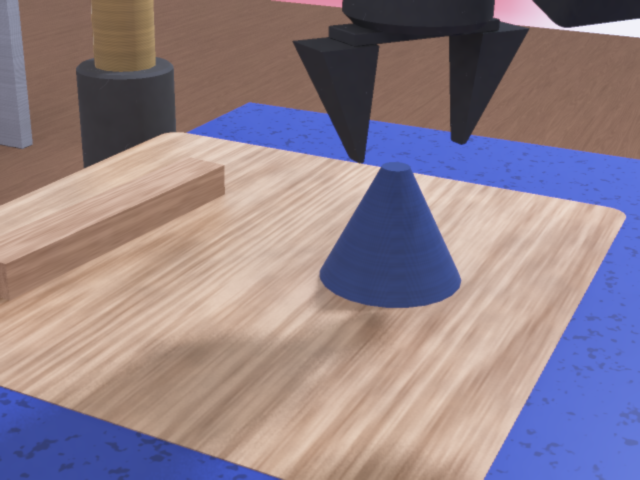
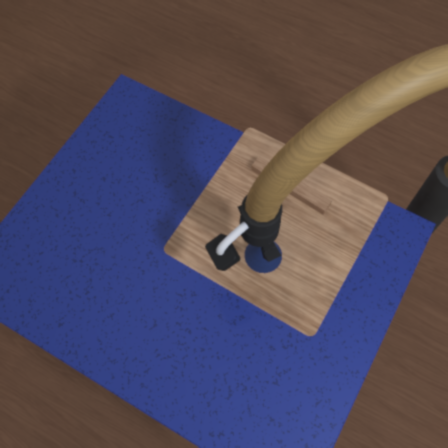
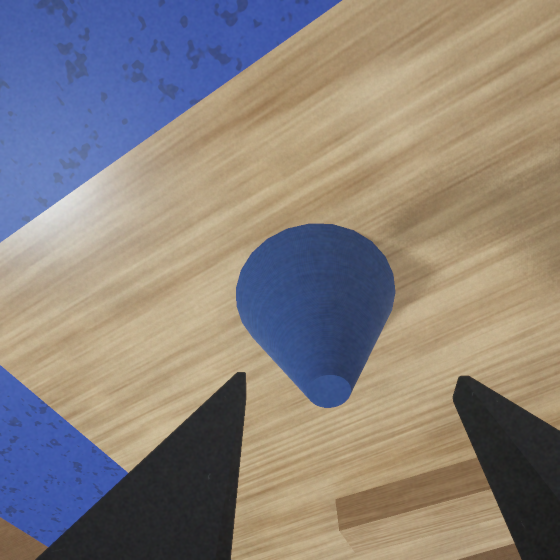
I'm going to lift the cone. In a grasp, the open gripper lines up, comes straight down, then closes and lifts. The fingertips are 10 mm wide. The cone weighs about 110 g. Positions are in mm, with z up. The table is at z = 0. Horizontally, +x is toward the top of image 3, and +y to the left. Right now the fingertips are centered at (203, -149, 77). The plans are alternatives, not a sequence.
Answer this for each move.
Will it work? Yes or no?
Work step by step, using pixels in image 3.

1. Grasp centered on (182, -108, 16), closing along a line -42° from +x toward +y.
Open fingertips: (198, 364) and (281, 282)
Their height above the table: 16 mm
Way in: a finger hits the cone at (291, 319).
Answer: No

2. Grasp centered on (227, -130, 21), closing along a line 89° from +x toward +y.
Open fingertips: (207, 239) and (362, 241)
Their height above the table: 21 mm
Way in: clear.
Between the pads: nothing. They close 5 mm to the side of it.
Answer: No
